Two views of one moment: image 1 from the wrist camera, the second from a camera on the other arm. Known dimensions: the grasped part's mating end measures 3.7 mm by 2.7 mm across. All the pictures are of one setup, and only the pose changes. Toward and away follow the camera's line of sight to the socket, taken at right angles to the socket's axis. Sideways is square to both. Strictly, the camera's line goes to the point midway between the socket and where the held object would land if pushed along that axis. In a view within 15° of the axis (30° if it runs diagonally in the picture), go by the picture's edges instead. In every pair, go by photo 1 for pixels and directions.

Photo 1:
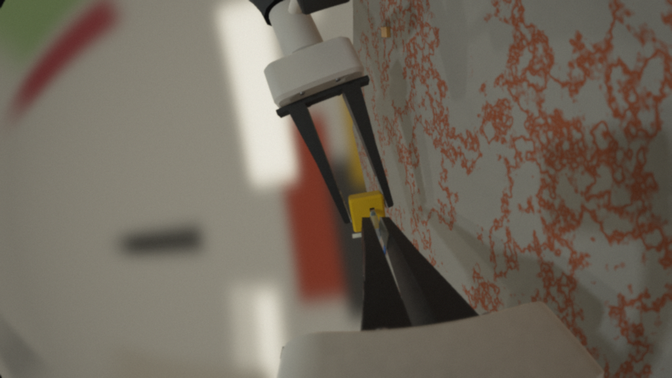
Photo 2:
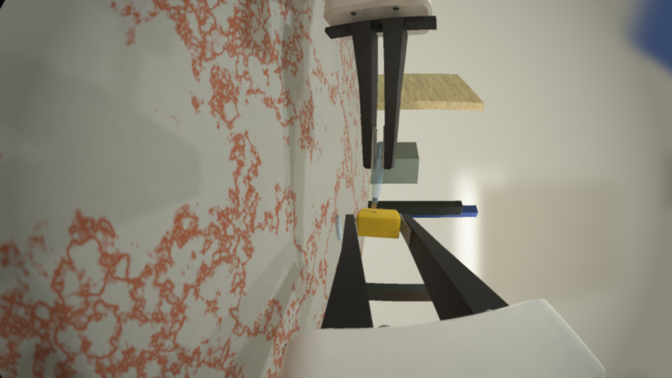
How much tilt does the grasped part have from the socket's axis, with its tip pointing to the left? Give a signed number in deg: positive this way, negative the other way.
-5.0

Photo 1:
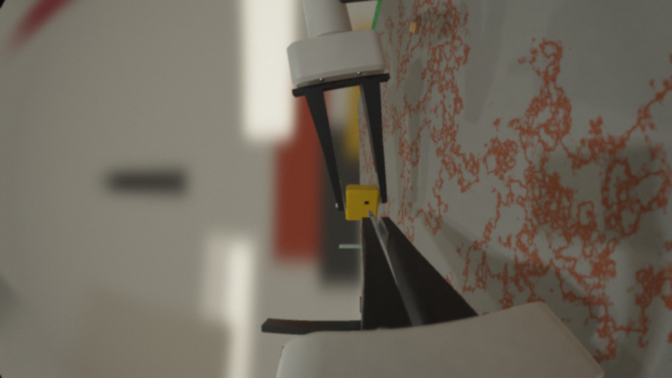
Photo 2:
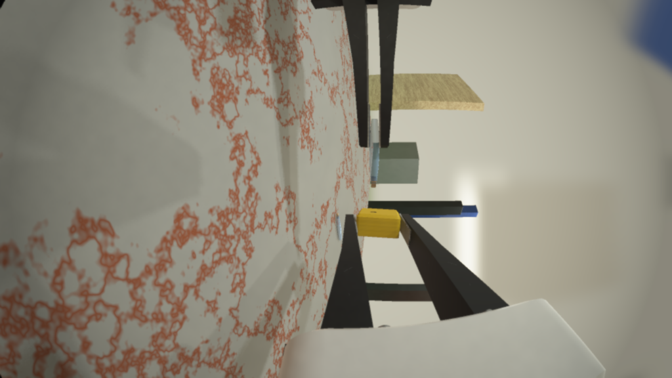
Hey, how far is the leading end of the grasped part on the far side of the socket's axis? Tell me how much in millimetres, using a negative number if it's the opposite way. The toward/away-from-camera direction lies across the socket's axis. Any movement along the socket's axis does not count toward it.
0.5
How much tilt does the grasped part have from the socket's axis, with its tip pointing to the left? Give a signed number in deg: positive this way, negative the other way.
2.7

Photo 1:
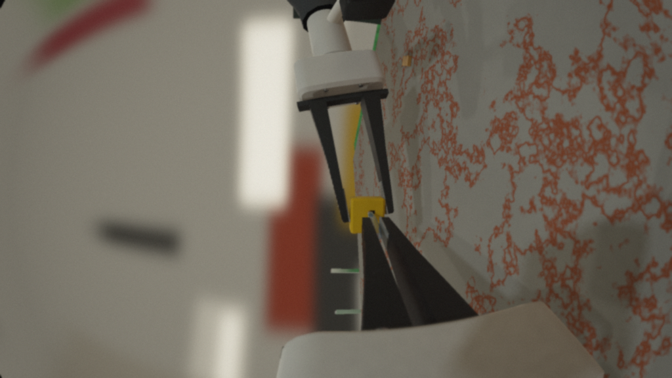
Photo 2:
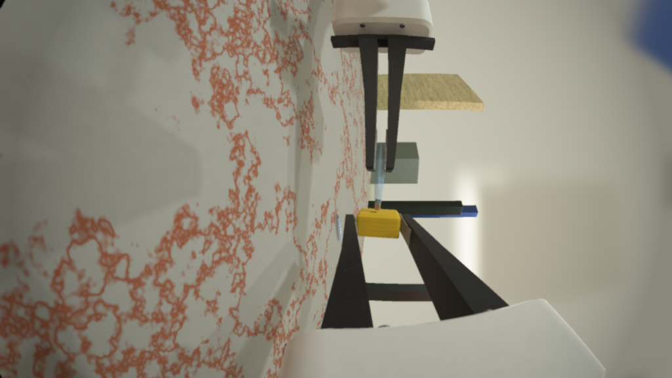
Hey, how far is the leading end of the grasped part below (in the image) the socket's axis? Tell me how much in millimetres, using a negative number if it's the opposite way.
-0.3
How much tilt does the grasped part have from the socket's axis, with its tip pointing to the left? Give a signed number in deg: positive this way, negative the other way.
-0.6

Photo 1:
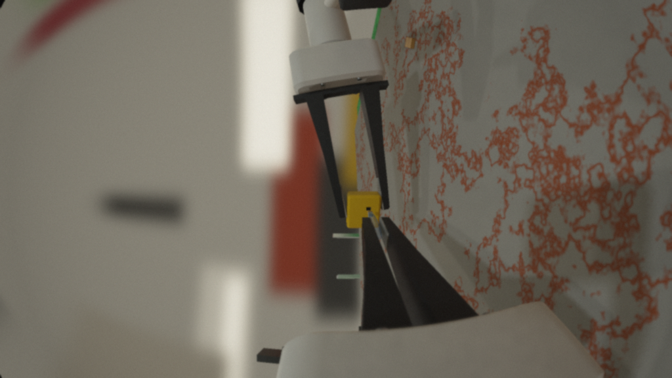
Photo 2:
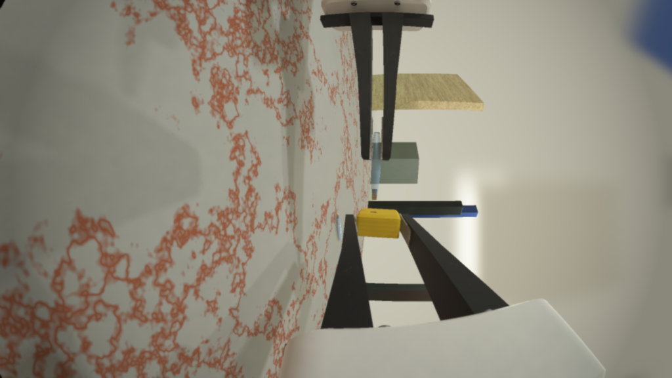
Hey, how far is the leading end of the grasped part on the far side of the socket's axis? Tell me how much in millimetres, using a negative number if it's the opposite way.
0.0
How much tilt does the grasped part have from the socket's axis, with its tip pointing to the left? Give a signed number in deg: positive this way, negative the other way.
0.0
